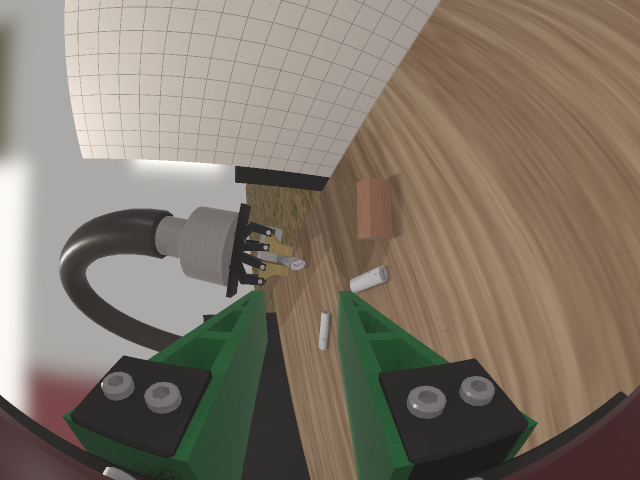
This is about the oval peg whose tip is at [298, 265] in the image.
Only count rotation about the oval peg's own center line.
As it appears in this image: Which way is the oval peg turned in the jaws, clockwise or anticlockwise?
Anticlockwise

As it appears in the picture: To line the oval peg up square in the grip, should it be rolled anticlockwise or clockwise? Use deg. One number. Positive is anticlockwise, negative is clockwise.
-24.1

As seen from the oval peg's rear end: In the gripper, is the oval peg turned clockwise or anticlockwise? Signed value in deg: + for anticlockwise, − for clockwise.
-24.1

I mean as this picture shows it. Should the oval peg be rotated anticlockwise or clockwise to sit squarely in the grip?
Clockwise
